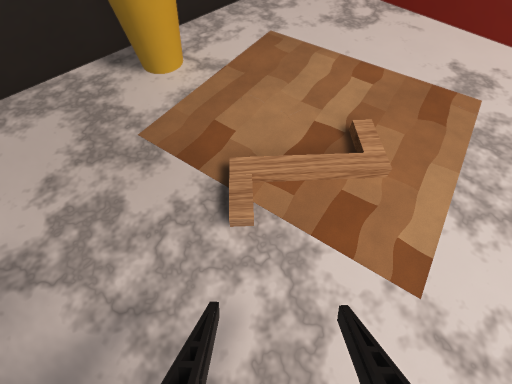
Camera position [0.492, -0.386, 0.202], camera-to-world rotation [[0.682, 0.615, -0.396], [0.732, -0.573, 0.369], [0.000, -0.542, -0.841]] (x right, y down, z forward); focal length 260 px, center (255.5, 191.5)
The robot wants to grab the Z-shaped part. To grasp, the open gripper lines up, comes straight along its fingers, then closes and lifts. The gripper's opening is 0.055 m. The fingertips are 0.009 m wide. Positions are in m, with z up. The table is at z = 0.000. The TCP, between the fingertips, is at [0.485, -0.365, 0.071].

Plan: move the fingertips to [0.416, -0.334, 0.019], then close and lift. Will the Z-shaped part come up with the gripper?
No

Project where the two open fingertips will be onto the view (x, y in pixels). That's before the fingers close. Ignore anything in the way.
[202, 220] and [273, 222]
